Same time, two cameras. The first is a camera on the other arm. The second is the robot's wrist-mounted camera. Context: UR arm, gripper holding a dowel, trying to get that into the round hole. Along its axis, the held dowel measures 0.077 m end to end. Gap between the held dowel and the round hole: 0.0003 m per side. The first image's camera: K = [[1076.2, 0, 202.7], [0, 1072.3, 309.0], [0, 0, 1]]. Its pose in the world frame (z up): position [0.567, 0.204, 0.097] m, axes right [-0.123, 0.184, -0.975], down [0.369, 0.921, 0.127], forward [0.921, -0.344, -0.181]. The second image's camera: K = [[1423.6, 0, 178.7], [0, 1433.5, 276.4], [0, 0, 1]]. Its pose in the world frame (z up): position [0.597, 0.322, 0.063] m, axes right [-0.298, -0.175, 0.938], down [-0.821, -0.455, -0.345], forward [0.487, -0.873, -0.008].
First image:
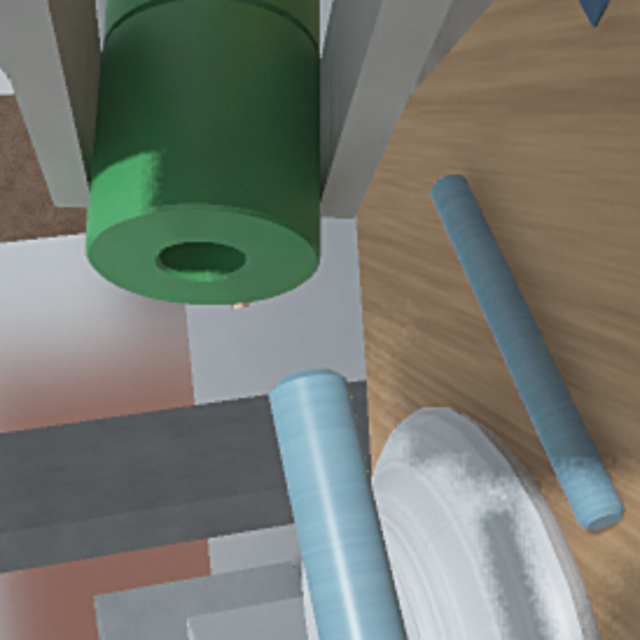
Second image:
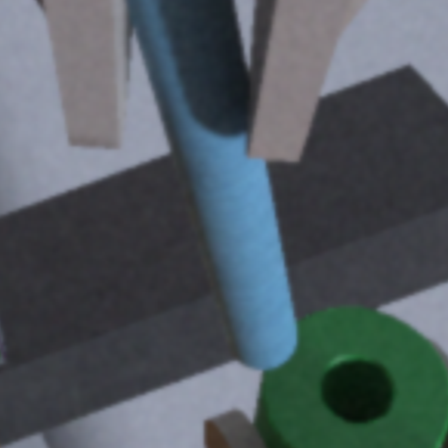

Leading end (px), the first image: (305, 379)
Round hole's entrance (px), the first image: (202, 262)
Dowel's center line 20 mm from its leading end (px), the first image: (350, 579)
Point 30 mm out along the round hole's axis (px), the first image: (189, 570)
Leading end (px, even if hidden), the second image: (263, 341)
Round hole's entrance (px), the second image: (357, 388)
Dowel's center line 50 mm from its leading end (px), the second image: (204, 99)
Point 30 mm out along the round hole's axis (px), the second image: (399, 254)
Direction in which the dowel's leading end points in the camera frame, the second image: [0.15, 0.44, 0.89]
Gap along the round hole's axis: 9.8 mm
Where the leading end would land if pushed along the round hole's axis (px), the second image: (256, 380)
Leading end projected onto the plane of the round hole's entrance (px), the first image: (306, 289)
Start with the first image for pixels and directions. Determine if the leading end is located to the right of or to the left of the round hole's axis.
Right
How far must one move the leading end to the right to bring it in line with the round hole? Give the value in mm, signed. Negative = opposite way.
-10.5
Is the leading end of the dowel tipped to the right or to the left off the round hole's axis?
Left
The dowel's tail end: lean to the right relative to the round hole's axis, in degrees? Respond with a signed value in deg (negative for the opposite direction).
12
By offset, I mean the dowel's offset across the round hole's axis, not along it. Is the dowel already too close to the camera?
No
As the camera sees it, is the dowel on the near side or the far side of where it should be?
the far side
